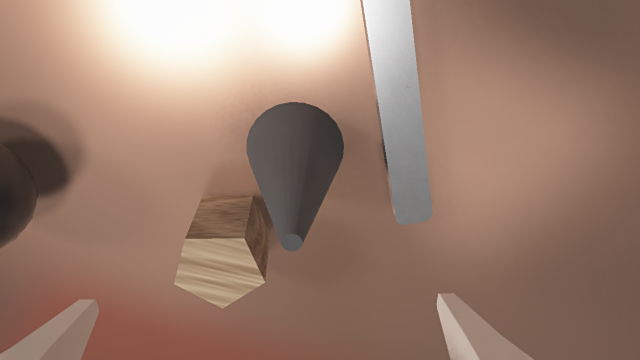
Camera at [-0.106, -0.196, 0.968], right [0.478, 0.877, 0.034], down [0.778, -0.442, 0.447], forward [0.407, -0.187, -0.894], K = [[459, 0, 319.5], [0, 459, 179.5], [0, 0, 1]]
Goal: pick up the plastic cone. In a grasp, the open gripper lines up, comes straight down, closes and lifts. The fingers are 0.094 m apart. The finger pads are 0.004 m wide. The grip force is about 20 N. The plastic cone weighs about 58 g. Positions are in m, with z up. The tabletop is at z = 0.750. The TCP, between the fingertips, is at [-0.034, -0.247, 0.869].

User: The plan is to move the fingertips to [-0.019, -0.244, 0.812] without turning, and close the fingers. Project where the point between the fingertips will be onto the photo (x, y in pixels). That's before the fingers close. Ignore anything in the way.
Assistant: [306, 227]

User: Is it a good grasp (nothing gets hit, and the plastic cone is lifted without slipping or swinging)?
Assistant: No
